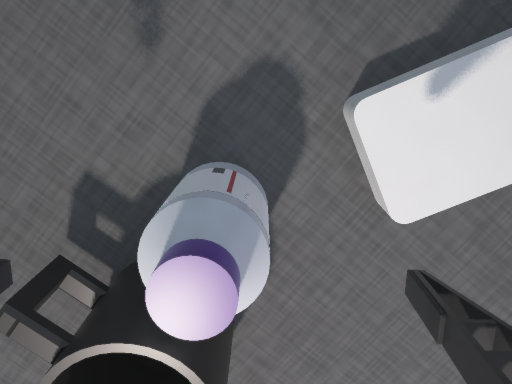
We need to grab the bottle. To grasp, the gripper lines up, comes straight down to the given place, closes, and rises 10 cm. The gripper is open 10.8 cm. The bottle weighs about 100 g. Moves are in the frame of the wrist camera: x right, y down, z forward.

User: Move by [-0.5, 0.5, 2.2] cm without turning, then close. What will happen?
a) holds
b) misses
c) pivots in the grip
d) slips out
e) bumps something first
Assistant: a

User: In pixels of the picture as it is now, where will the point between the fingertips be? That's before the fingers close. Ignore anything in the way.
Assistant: [200, 281]
